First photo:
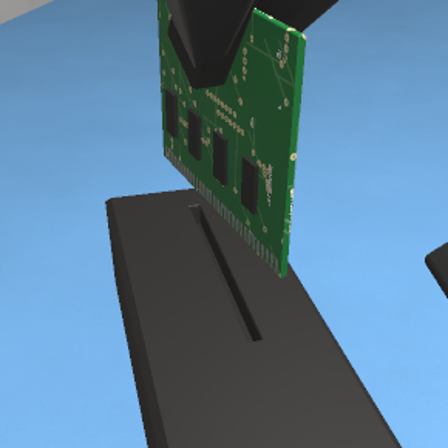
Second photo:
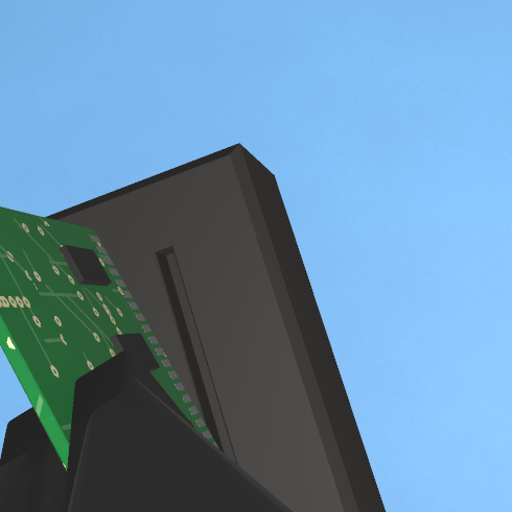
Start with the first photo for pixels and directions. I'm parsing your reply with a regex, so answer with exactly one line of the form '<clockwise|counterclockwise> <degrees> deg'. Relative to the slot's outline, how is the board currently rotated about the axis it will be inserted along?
counterclockwise 13 deg
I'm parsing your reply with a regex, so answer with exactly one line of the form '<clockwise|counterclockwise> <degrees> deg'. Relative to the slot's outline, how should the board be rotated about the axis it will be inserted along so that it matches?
clockwise 13 deg
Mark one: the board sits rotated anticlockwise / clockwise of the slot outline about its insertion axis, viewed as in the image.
anticlockwise
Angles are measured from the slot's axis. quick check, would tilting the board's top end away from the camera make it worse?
no
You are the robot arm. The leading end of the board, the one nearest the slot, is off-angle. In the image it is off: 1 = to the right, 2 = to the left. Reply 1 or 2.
2
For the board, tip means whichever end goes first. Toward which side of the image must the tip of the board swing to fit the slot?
Right
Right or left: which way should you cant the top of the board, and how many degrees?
Left, 2 degrees
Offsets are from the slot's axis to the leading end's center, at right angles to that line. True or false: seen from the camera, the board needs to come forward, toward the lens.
True
